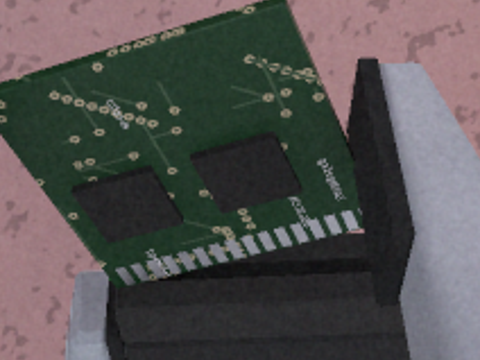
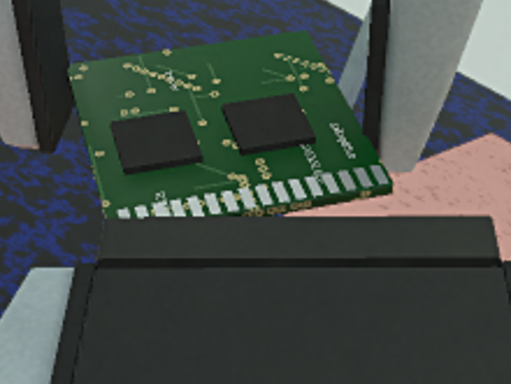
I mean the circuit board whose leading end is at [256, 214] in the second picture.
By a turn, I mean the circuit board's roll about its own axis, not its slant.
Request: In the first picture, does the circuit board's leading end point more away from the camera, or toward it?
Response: Away

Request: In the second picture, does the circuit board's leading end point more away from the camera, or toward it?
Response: Toward

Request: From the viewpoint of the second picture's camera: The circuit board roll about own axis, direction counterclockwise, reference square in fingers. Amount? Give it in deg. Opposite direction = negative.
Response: 0

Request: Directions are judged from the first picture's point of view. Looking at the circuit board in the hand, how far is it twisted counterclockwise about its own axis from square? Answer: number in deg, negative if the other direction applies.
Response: 0
